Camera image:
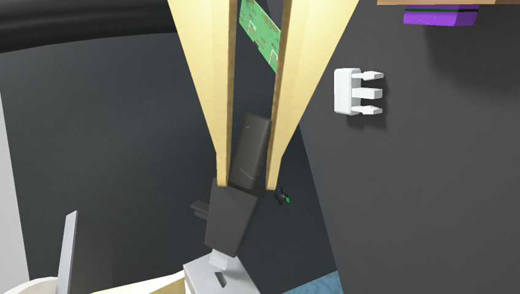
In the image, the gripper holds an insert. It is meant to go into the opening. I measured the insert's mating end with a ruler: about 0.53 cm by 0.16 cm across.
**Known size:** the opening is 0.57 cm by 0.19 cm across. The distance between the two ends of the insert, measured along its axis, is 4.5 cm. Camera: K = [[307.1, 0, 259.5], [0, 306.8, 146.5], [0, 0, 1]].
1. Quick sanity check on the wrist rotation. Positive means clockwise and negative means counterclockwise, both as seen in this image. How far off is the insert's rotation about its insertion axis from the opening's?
-36.6°
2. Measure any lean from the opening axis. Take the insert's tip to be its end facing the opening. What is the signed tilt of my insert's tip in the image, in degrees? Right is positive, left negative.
-13.4°
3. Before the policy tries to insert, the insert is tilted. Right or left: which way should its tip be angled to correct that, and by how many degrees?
Right, 13.4 degrees
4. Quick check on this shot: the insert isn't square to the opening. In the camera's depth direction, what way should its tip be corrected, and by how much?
Away from the camera, 18.6°
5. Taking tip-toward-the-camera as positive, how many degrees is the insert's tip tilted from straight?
18.6 degrees
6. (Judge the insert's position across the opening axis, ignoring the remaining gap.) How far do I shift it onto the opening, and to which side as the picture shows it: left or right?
1 mm to the right
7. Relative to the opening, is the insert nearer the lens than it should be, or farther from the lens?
Farther
